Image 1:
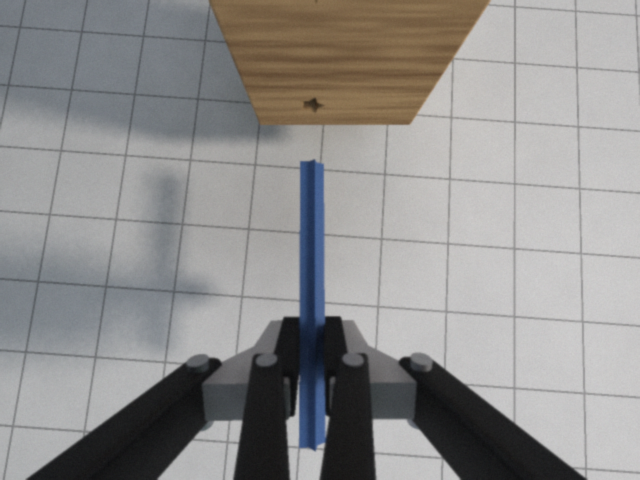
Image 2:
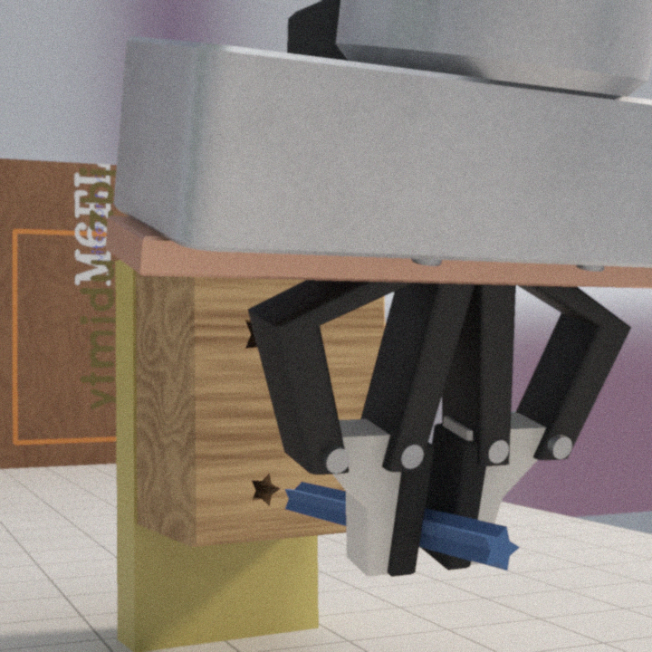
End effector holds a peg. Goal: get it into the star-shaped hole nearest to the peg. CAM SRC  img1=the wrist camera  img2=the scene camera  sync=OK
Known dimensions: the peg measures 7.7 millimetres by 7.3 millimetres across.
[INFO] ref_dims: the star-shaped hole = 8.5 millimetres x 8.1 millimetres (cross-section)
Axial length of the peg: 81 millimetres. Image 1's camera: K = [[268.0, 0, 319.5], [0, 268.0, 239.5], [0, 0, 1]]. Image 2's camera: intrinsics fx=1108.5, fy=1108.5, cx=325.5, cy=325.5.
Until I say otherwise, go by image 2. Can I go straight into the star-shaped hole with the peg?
Yes. It's lined up and straight, so push it straight in.
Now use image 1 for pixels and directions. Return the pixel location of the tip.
(311, 163)
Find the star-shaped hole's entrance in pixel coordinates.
(311, 105)
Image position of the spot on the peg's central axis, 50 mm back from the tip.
(311, 329)
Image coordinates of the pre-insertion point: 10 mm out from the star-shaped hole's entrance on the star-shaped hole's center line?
(311, 135)
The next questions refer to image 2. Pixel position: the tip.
(297, 498)
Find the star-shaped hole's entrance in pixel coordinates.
(264, 489)
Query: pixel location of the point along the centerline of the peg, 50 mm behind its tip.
(407, 525)
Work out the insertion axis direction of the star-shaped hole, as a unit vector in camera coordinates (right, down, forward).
[-0.46, 0.03, 0.89]
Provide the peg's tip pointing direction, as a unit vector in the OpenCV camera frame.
[-0.46, 0.03, 0.89]
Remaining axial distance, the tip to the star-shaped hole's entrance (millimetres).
19.1 mm
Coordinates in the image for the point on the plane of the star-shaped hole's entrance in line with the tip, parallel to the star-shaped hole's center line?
(264, 489)
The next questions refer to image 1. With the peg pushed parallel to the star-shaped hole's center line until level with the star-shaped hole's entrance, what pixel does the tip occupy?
(310, 105)
